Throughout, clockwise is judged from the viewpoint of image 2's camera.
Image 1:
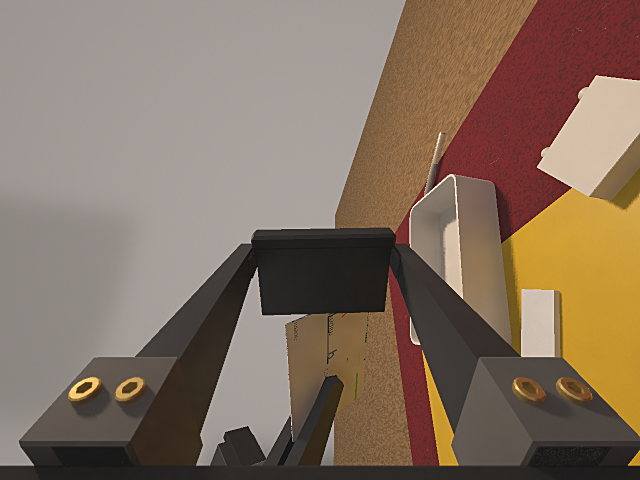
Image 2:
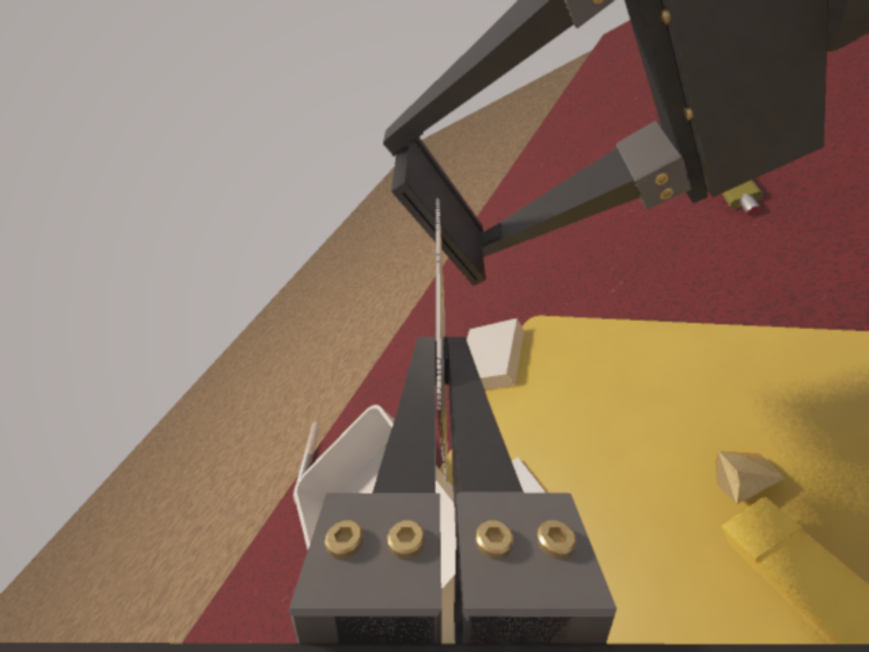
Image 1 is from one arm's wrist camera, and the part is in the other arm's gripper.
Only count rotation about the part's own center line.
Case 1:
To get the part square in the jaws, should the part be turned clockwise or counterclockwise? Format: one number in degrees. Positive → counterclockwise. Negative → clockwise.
-3

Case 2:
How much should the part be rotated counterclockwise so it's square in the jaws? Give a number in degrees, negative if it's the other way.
-3

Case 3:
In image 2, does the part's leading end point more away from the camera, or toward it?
Away
